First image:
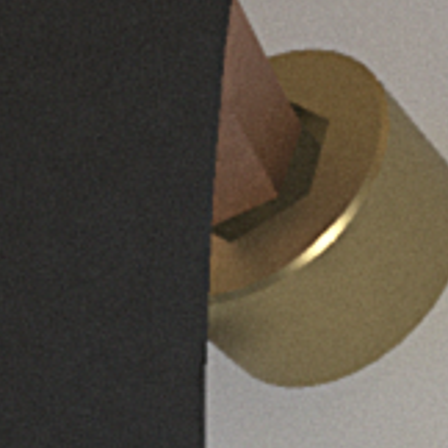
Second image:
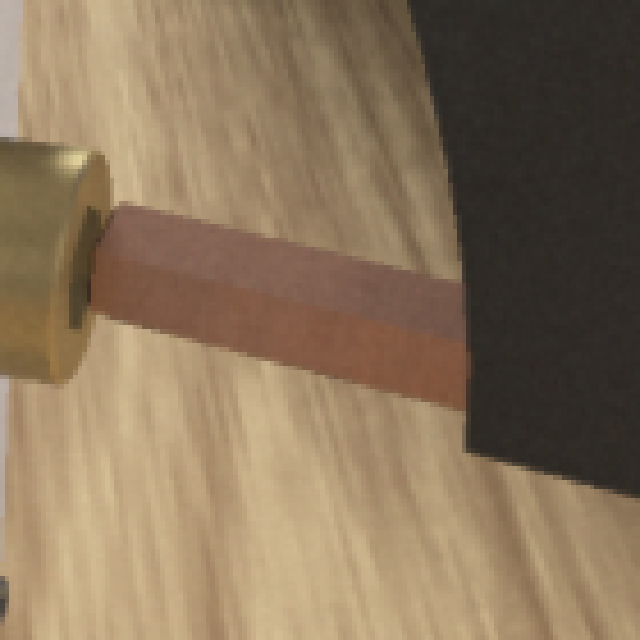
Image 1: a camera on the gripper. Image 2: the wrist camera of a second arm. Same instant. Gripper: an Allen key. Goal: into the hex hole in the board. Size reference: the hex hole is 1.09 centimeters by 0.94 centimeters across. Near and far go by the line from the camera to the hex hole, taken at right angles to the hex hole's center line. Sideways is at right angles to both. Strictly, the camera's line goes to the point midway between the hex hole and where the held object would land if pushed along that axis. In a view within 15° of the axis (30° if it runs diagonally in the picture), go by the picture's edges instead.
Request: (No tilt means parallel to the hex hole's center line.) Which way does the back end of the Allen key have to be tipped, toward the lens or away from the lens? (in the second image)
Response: Away from the lens

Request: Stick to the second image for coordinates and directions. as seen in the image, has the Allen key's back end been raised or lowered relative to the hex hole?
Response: it's been lowered.

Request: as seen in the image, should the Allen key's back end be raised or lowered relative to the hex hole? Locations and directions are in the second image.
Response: it should be raised.

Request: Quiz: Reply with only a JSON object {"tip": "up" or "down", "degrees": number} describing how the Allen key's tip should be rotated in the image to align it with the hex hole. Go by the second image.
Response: {"tip": "down", "degrees": 6}

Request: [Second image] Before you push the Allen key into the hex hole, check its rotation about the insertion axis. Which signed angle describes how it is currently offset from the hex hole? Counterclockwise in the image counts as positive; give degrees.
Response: -2°

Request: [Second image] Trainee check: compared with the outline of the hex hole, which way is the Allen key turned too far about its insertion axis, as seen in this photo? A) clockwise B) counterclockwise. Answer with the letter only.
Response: A

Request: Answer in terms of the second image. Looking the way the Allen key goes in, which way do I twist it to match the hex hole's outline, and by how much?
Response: Counterclockwise, 2°

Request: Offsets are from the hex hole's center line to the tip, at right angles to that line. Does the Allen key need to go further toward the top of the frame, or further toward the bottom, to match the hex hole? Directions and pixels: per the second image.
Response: Further toward the bottom

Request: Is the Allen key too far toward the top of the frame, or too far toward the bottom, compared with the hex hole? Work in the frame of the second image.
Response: Too far toward the top

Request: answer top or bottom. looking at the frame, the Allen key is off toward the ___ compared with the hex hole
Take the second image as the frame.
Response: top
